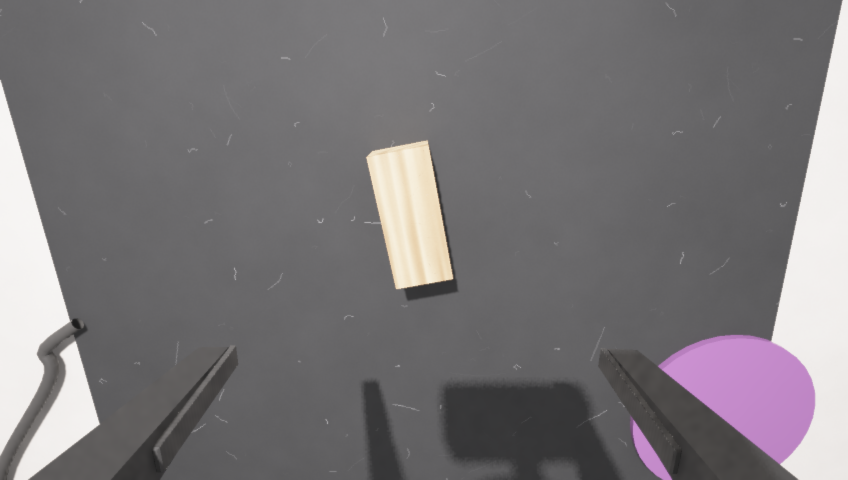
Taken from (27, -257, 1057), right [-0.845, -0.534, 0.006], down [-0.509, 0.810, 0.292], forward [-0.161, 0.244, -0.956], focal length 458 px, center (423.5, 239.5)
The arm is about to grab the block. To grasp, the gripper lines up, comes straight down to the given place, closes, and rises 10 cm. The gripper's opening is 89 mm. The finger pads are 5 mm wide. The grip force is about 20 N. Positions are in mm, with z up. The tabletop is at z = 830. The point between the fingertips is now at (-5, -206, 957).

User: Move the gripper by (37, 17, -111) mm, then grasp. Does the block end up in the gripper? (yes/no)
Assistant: no

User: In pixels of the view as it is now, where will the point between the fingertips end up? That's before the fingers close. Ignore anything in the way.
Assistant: (335, 220)
